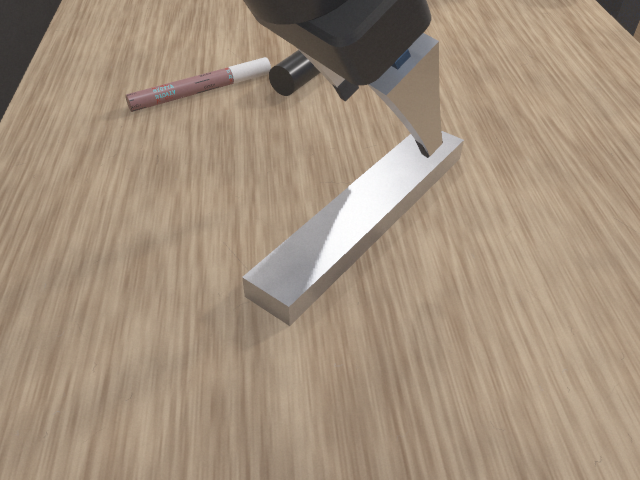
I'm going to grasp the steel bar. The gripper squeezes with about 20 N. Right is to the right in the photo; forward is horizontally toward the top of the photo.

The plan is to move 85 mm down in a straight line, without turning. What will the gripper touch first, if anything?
The table
